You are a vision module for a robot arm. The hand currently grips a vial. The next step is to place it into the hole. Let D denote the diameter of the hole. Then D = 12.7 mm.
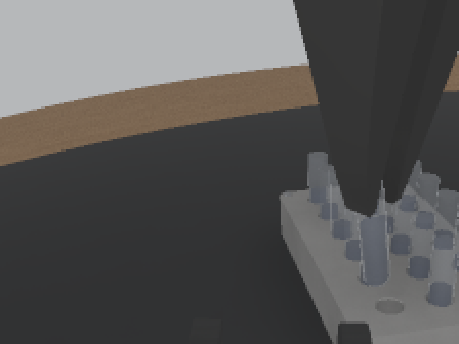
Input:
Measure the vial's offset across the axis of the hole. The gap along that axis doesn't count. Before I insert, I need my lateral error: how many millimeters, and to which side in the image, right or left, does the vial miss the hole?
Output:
6 mm, left
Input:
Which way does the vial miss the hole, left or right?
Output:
left
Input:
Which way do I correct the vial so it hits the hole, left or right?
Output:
right
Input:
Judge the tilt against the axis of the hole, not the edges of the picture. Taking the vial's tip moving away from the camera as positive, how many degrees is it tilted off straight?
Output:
13.4°
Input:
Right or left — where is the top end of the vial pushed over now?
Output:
It is pushed over to the left.
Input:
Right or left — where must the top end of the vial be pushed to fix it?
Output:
It must be pushed to the right.
